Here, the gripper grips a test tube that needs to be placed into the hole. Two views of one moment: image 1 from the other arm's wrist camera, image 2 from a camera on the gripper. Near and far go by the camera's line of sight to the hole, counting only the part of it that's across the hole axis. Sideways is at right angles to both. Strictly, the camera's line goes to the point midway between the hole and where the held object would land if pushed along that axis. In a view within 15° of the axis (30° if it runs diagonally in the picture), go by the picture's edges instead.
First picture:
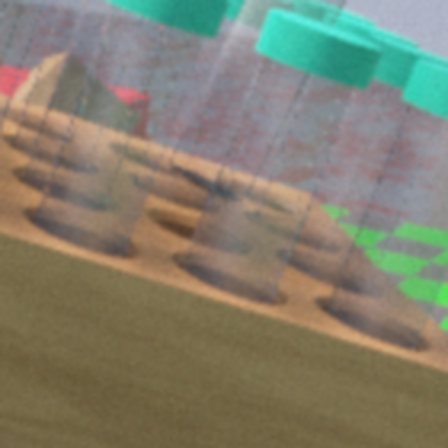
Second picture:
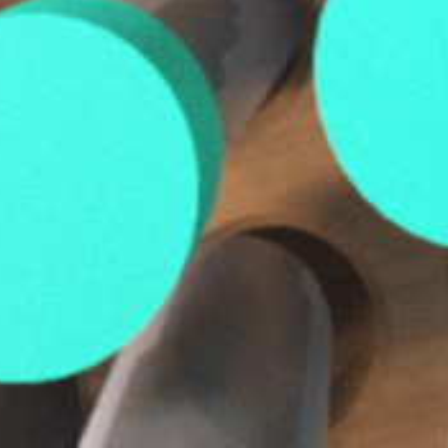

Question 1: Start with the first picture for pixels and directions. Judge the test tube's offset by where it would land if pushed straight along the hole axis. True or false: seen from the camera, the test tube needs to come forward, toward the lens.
True
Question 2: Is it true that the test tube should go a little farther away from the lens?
No
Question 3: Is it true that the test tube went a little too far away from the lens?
Yes
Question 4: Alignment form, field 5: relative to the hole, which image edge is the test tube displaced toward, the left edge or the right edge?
Left edge
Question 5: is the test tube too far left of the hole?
yes
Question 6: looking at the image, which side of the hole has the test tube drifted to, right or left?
left
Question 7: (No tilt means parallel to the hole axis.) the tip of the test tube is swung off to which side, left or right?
left
